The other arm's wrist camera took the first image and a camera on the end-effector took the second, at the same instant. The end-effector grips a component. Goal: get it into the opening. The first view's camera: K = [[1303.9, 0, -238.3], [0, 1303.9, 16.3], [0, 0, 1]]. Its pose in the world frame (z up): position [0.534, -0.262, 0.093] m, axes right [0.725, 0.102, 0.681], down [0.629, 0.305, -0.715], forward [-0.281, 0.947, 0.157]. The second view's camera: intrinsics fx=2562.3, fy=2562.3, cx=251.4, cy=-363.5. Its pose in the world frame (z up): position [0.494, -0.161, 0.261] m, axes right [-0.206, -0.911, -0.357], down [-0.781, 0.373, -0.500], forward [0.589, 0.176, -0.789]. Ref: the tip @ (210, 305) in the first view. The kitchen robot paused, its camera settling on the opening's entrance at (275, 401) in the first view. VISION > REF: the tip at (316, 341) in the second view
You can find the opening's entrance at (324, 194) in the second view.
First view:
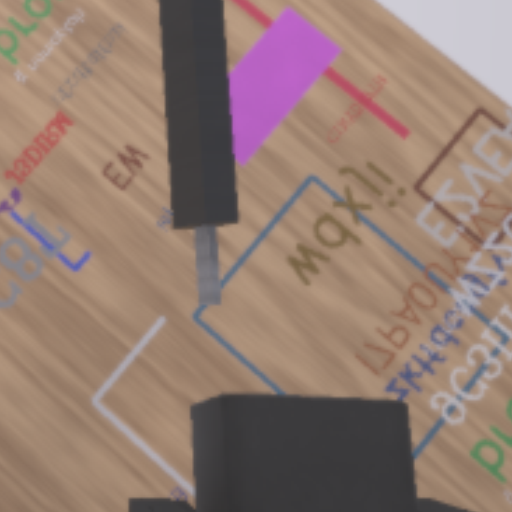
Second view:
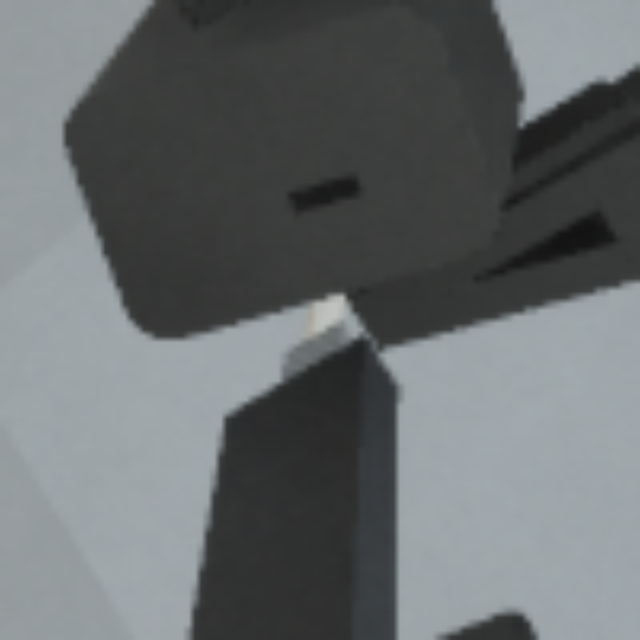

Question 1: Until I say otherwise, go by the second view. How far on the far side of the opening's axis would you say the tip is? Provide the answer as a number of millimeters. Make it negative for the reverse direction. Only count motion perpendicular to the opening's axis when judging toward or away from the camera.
5
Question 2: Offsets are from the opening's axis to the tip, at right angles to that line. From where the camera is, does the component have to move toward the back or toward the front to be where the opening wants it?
front
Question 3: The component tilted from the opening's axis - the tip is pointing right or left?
left
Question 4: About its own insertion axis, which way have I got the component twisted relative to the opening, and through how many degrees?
Counterclockwise, through 13 degrees.
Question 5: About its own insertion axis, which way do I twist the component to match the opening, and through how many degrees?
Clockwise, through 13 degrees.
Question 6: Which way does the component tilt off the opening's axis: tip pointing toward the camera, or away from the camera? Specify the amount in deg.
away, 2°
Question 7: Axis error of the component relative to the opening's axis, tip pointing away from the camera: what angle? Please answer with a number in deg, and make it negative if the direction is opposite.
2
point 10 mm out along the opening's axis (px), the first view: (268, 296)
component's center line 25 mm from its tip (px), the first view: (193, 62)
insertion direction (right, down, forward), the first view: [-0.06, 0.94, -0.33]
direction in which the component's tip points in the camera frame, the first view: [-0.01, 0.97, -0.23]
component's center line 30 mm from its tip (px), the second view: (293, 604)
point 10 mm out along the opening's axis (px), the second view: (300, 255)
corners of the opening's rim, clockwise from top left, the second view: (287, 193), (355, 173), (362, 194), (294, 214)
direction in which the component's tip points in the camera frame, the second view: [0.06, -0.13, 0.99]
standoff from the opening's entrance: 9 mm
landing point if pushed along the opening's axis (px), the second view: (337, 281)
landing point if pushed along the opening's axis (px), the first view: (215, 399)
